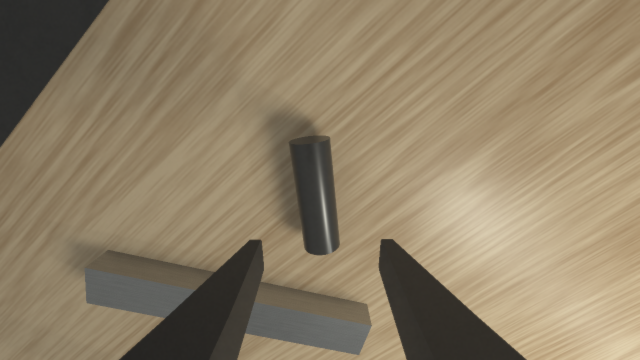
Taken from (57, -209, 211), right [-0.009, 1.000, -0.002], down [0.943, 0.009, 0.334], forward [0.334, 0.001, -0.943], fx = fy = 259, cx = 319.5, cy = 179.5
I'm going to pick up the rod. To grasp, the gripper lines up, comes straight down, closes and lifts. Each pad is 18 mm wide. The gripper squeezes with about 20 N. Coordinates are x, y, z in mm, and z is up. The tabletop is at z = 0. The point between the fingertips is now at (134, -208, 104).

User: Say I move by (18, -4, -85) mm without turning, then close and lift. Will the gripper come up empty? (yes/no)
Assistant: no
